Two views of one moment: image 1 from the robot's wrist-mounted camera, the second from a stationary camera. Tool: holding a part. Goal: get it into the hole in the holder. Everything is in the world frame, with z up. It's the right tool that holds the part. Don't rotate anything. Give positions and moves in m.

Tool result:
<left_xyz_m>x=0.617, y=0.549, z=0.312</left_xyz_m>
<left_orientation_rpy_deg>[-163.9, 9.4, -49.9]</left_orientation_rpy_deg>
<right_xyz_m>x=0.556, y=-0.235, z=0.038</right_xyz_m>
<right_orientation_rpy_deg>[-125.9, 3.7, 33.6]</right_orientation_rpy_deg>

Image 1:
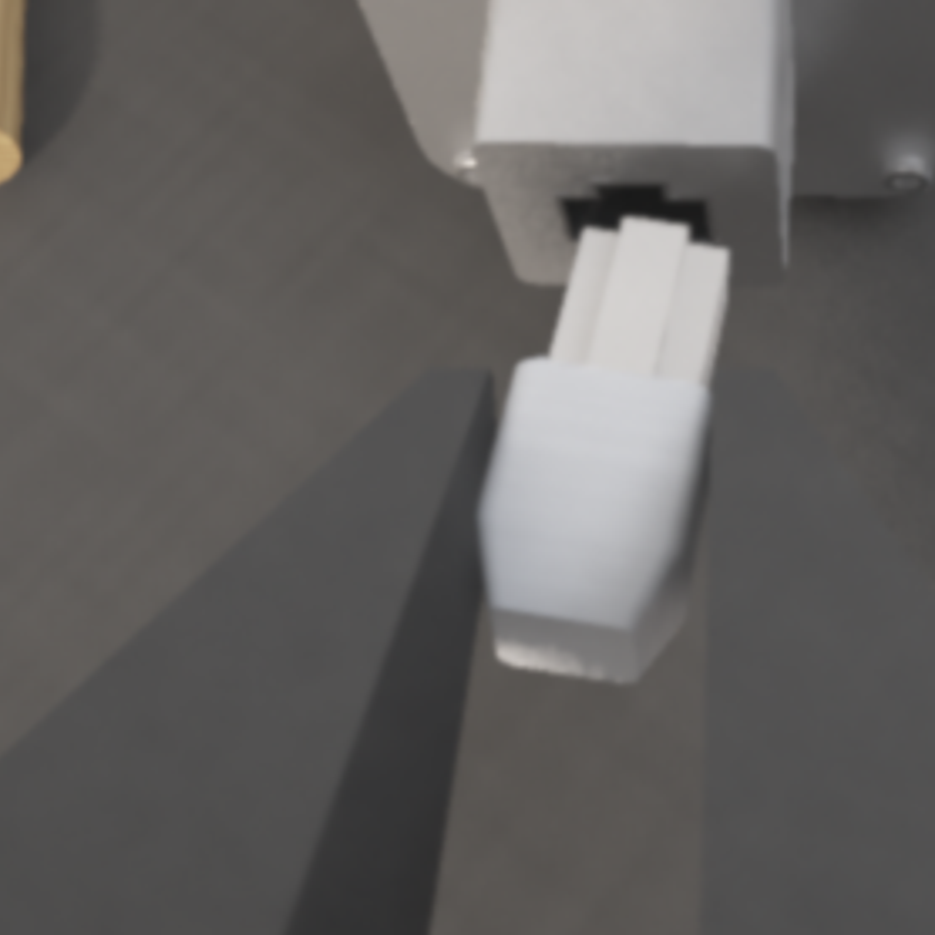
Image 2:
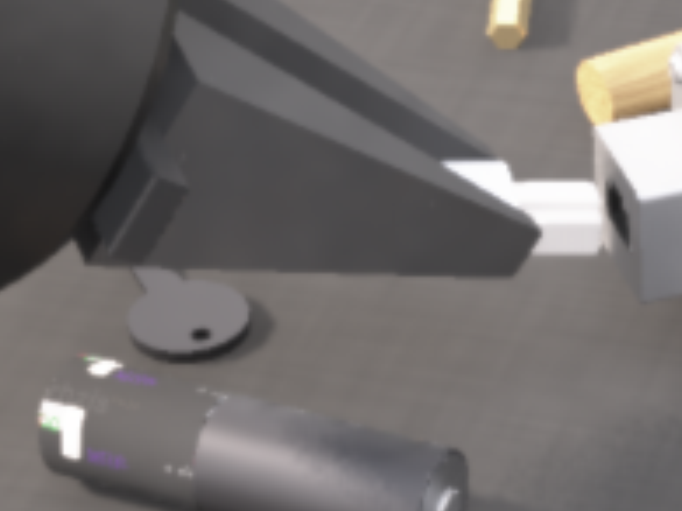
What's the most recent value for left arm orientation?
[-163.9, 9.4, -49.9]
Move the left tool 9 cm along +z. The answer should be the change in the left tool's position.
x=0.000, y=0.000, z=0.090
